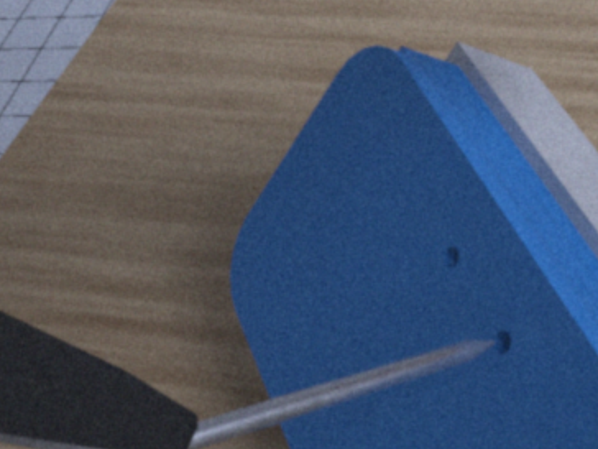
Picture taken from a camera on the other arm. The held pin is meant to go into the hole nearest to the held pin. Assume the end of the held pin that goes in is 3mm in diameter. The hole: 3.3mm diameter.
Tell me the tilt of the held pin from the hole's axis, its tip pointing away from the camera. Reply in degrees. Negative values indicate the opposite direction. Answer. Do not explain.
-6

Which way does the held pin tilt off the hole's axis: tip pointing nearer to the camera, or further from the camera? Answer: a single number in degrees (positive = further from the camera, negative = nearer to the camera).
-6

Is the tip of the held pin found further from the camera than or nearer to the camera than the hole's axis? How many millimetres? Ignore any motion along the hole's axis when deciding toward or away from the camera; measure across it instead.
0.0 mm

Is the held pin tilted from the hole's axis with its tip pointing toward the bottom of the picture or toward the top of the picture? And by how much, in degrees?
up, 17°

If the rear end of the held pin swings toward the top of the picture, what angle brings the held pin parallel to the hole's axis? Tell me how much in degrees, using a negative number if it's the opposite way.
+17
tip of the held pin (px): (493, 342)
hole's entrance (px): (502, 342)
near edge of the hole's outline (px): (510, 342)
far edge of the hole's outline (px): (494, 342)
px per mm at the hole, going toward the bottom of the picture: 7.1
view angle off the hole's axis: 46°
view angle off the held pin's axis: 54°
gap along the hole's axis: 1.7 mm
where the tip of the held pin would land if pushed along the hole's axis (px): (502, 342)
